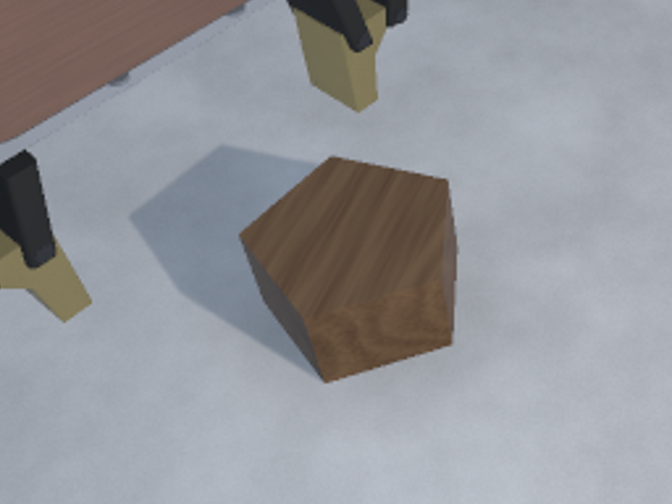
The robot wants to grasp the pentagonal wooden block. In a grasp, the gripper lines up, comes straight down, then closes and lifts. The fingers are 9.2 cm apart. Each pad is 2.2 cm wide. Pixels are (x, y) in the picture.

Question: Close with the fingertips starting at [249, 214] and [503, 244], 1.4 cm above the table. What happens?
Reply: It's held firmly, and lifts cleanly.
